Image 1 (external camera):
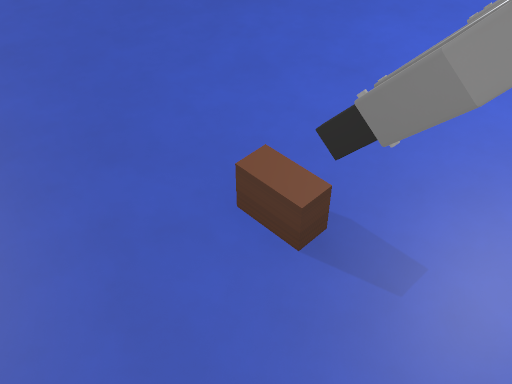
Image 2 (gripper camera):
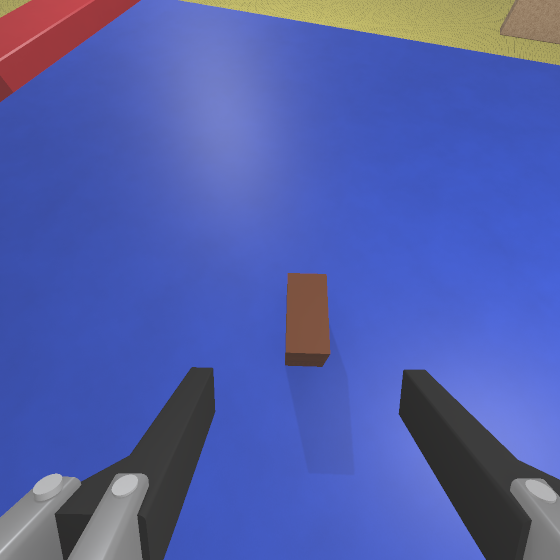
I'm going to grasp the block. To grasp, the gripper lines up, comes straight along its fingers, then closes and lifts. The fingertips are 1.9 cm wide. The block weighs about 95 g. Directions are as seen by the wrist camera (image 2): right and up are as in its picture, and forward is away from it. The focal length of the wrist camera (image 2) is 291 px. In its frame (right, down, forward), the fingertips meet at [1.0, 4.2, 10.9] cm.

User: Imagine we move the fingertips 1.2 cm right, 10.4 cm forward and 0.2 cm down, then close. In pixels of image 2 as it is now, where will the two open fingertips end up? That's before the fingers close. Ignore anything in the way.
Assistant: [262, 339] and [357, 340]

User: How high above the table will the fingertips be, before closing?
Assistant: 5.4 cm

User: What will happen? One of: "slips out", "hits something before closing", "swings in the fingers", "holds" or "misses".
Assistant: misses

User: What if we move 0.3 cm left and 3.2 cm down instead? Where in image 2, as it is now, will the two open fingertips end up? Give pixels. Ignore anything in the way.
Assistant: [206, 475] and [392, 478]

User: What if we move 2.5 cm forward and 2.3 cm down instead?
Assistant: [226, 420] and [378, 422]

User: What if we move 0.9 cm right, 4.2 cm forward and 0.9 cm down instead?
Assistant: [250, 377] and [385, 378]

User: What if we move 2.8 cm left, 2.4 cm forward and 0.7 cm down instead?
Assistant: [165, 386] and [318, 388]
